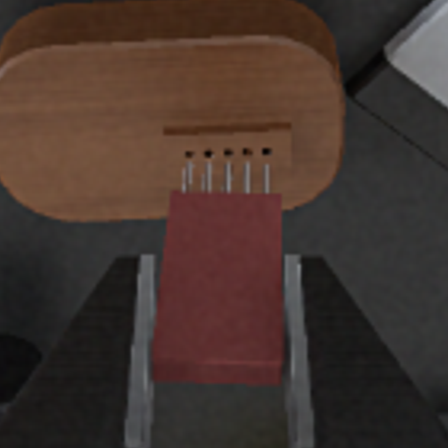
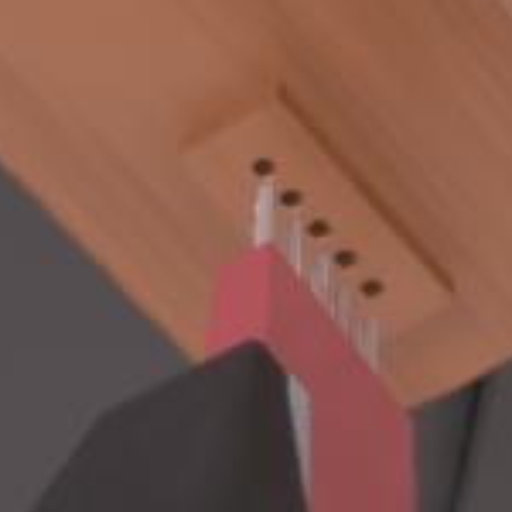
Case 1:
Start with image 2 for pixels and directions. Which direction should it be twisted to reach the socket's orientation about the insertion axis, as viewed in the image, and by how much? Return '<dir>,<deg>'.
counterclockwise,3
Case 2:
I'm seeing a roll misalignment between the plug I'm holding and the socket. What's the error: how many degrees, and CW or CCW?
3° CW
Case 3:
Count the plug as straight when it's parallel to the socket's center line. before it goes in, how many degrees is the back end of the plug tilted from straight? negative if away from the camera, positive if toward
+2°
